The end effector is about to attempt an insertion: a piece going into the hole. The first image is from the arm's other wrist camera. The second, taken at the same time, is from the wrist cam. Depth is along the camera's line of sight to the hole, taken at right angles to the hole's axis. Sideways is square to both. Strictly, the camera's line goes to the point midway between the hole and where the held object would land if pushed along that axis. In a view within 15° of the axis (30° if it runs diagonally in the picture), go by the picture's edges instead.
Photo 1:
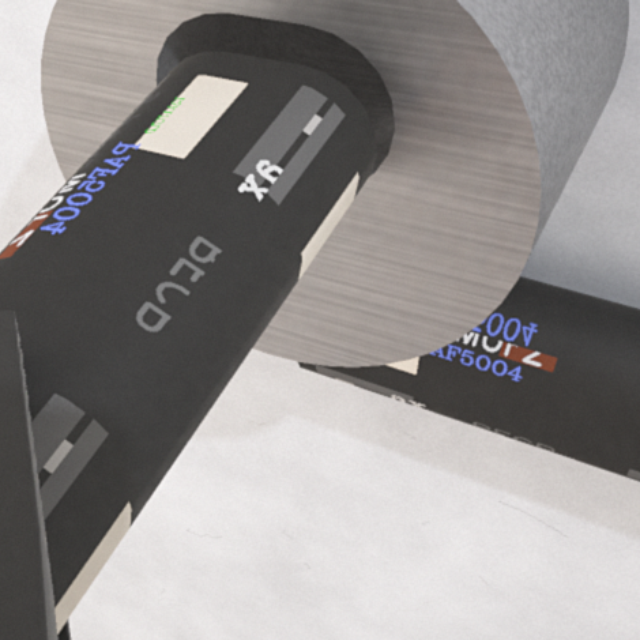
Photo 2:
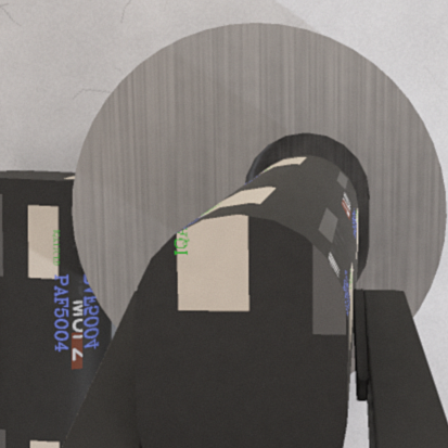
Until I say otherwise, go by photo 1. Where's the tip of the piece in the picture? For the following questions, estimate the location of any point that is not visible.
(264, 128)

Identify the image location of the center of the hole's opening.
(269, 104)

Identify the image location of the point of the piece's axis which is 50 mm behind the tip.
(107, 323)

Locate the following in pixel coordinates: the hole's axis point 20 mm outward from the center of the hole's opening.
(214, 170)

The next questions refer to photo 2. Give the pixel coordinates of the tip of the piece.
(304, 234)

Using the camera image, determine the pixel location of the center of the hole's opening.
(306, 220)

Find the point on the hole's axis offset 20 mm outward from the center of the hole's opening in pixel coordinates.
(300, 232)

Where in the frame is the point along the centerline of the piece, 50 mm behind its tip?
(285, 275)

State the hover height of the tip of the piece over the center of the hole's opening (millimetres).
6.6 mm

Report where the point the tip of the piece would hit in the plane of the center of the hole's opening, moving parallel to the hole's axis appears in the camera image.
(306, 229)

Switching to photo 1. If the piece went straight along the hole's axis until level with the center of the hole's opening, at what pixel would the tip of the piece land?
(282, 107)

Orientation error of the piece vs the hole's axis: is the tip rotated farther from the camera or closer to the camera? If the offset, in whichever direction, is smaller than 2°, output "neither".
neither

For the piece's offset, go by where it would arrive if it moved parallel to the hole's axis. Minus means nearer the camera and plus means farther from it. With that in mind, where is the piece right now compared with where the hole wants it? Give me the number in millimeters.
-1.2 mm

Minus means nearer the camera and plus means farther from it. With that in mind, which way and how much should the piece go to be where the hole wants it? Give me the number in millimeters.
+1.2 mm

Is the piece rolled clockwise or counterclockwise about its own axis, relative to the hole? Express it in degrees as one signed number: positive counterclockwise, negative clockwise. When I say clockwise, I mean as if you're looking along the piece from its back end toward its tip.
0

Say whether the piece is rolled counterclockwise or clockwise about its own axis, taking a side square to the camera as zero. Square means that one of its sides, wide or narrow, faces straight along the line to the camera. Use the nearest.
Counterclockwise
